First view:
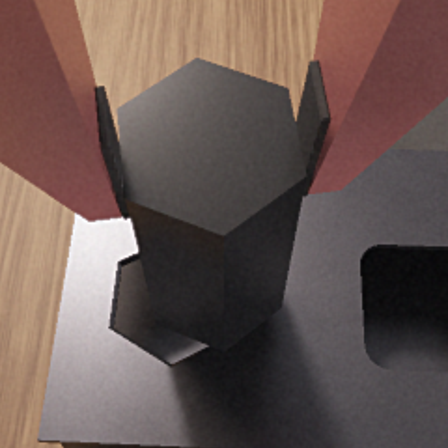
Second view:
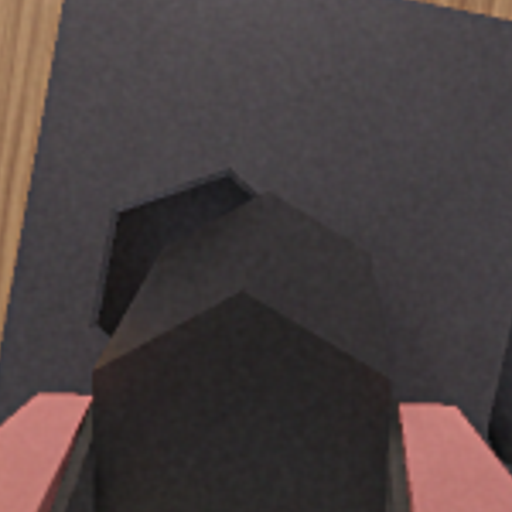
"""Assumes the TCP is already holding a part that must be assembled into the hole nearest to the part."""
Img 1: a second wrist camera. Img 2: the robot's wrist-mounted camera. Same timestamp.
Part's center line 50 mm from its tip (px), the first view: [211, 191]
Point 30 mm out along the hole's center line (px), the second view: [190, 307]
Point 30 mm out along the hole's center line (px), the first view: [169, 235]
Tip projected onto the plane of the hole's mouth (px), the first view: [215, 298]
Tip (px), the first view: [214, 281]
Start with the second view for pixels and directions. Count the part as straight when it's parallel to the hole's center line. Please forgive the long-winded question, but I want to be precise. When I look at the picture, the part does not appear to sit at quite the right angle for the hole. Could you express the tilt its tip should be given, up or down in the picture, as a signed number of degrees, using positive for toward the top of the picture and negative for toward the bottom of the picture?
-7°
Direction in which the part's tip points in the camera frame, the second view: [0.05, -0.27, 0.96]
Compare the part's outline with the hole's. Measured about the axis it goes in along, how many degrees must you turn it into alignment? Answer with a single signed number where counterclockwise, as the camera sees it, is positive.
-10 degrees
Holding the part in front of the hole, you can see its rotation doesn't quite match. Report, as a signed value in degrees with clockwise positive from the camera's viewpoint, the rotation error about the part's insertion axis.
-10 degrees
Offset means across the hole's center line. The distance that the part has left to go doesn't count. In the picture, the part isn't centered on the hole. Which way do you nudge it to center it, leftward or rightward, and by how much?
Leftward, 9.4 mm
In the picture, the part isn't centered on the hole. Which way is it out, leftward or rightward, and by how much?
Rightward, 9.4 mm
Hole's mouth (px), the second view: [205, 290]
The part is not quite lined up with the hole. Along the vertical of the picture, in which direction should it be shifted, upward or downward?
Upward
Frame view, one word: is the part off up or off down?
down
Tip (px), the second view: [265, 309]
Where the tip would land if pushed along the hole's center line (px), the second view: [267, 304]
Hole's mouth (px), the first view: [176, 296]
